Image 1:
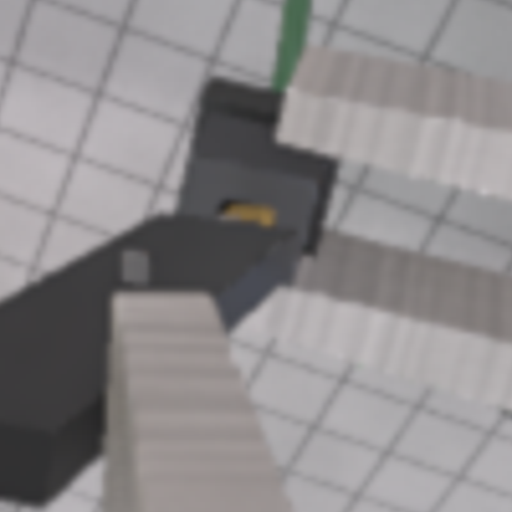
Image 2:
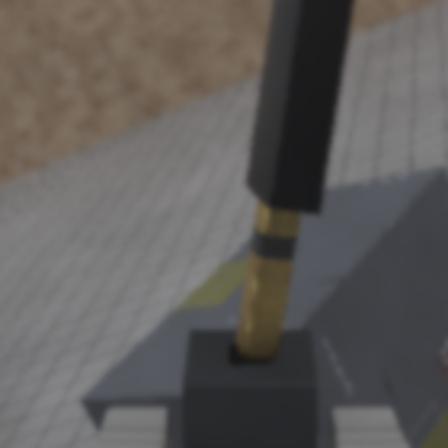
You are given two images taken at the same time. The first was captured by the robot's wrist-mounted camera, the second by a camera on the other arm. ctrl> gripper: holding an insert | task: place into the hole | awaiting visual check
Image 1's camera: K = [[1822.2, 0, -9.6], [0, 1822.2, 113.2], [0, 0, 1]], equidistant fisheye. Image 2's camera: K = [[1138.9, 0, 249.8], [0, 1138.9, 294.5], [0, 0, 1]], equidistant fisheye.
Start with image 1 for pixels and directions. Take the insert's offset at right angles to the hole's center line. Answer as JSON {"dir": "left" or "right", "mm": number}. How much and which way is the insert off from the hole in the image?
{"dir": "right", "mm": 1.2}
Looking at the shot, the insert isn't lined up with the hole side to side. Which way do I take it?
Left
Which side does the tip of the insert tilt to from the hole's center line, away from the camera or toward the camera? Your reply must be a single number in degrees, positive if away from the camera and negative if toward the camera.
8
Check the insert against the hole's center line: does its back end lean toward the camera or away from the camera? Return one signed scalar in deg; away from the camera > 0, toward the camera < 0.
-8
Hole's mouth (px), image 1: [241, 221]
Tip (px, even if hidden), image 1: [254, 221]
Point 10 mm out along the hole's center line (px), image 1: [227, 255]
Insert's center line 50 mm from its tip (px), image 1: [116, 321]
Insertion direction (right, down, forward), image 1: [0.26, -0.26, 0.93]
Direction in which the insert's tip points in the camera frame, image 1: [0.34, -0.09, 0.94]
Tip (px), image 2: [256, 353]
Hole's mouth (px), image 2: [250, 353]
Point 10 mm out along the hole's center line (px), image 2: [250, 246]
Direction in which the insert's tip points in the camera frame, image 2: [-0.15, 0.96, 0.22]
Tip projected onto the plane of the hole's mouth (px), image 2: [256, 359]
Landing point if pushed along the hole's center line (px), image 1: [255, 220]
